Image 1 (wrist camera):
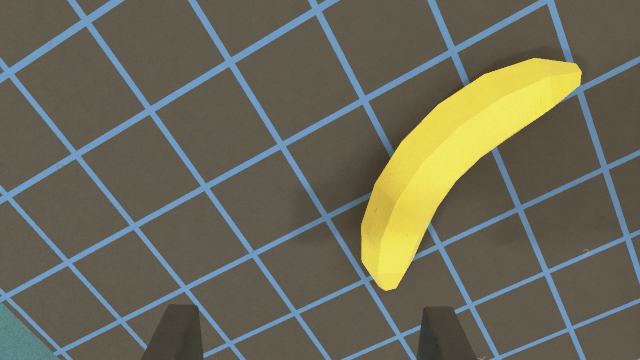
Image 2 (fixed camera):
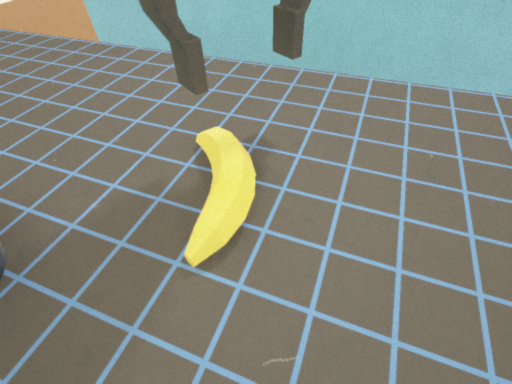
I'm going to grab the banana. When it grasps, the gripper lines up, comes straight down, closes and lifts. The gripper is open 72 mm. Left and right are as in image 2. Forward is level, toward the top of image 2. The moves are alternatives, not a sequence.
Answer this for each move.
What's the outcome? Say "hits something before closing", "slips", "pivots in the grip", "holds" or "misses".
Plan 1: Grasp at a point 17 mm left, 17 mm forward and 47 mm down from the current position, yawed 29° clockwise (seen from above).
misses
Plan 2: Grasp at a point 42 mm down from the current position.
hits something before closing
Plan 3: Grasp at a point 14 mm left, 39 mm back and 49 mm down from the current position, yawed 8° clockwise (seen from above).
holds
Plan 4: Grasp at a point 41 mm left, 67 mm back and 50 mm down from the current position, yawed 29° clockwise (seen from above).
hits something before closing
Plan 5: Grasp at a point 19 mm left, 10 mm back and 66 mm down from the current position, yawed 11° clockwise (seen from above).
hits something before closing
